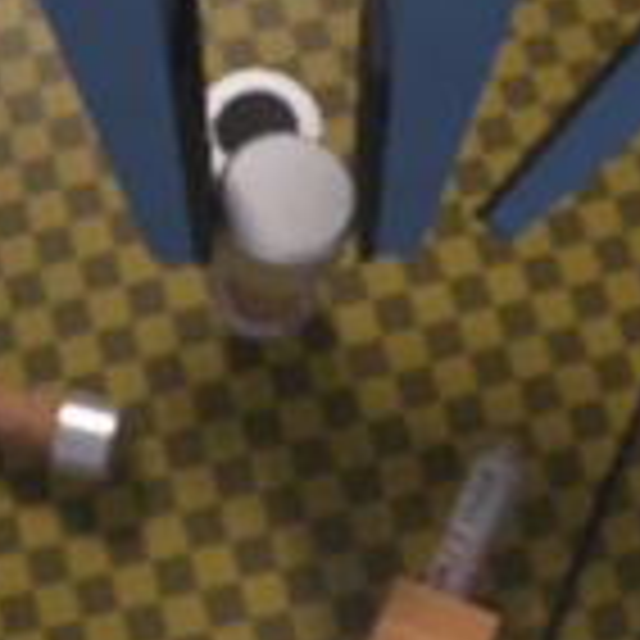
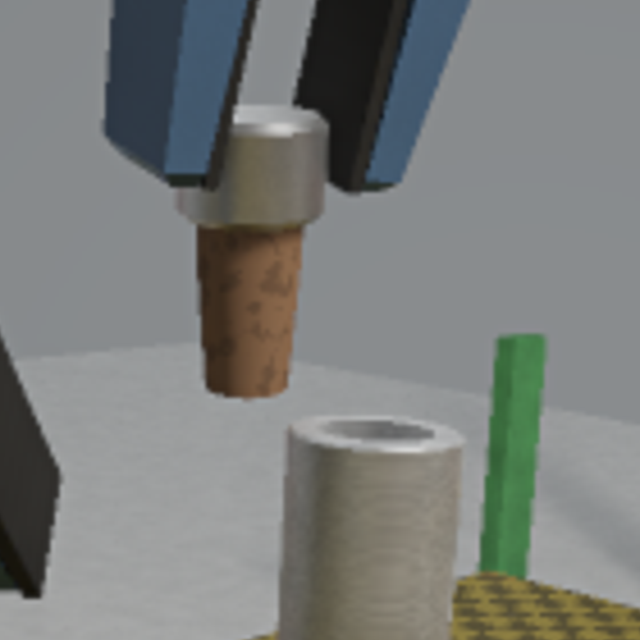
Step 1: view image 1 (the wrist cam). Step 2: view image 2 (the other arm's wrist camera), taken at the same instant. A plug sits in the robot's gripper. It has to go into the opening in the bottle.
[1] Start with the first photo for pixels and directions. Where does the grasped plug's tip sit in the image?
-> (262, 293)
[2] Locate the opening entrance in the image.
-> (256, 128)
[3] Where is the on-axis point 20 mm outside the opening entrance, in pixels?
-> (253, 71)
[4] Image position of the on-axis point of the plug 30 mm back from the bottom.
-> (286, 201)
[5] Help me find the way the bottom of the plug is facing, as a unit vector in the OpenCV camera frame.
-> [-0.09, 0.39, 0.91]
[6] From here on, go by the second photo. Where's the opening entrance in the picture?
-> (376, 430)
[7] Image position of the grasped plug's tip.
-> (246, 385)
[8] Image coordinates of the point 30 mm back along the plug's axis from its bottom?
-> (252, 134)
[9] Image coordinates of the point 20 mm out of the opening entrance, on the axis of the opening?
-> (389, 243)
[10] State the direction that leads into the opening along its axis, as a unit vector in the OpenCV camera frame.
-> [-0.08, 0.96, 0.25]
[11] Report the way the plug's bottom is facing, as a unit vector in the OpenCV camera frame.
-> [-0.07, 0.91, 0.40]
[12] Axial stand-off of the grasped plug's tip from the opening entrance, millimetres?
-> 0.9 mm
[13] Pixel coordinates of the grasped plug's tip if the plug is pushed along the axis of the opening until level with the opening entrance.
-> (245, 393)
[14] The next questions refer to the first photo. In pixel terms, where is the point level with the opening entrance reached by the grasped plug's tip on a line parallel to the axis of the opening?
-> (262, 294)
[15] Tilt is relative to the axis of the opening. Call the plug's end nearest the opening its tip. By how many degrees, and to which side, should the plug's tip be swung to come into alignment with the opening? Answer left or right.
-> 7 degrees, right
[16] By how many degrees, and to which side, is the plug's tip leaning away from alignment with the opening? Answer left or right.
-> 7 degrees, left
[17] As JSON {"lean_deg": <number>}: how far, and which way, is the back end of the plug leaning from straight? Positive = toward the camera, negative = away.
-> {"lean_deg": -6}
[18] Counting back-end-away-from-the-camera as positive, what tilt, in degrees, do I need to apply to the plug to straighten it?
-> -6 degrees
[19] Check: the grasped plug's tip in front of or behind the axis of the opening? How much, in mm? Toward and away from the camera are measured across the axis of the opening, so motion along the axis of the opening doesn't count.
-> In front, 24.9 mm
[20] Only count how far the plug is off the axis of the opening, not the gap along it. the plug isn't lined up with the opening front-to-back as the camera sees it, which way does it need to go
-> back, away from the camera
